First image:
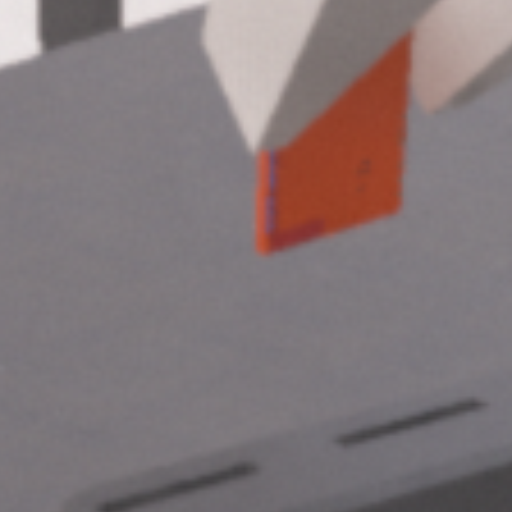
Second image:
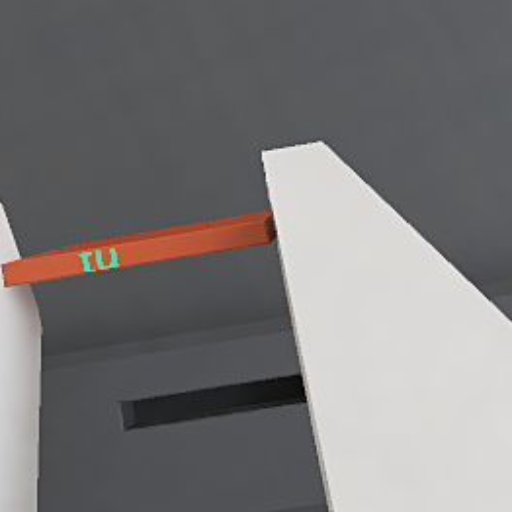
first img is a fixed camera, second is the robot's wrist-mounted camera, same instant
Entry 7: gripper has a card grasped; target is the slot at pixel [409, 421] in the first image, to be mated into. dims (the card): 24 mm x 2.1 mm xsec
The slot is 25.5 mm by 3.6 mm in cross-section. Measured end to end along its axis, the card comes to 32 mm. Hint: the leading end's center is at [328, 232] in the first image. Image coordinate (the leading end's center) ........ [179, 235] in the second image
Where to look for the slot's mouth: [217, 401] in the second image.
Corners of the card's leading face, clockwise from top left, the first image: [255, 251], [391, 208], [400, 213], [263, 257]
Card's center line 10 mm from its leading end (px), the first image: [332, 165]
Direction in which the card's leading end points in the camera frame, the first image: [0.02, 0.78, 0.63]
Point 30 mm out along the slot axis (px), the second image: [202, 419]
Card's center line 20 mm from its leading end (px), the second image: [152, 246]
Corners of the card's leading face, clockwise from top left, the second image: [77, 243], [281, 208], [285, 227], [80, 261]
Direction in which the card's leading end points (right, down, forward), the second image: [0.21, 0.07, 0.98]
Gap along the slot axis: 21.9 mm
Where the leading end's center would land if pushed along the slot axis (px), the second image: [193, 248]
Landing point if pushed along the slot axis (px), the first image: [324, 379]
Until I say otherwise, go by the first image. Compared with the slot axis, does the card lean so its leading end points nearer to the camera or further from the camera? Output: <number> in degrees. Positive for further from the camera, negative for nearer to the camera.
8
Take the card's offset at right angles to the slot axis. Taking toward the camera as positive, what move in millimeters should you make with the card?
15.6 mm
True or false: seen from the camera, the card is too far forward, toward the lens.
False
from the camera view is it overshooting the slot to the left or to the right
to the left
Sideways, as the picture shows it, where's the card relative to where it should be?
Too far left
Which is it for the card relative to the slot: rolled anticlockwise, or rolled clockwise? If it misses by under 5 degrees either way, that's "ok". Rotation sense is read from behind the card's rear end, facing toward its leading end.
ok
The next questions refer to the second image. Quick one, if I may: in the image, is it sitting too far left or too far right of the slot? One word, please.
left
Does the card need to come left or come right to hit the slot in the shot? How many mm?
Right, 2.8 mm
